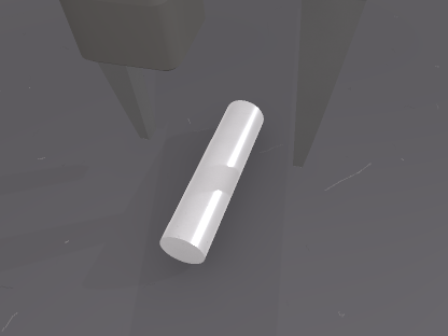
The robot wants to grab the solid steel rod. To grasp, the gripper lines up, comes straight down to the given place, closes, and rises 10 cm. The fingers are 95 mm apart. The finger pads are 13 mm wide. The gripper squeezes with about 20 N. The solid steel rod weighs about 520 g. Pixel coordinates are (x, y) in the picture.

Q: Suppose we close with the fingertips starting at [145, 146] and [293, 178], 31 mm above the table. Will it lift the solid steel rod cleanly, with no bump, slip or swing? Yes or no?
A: No
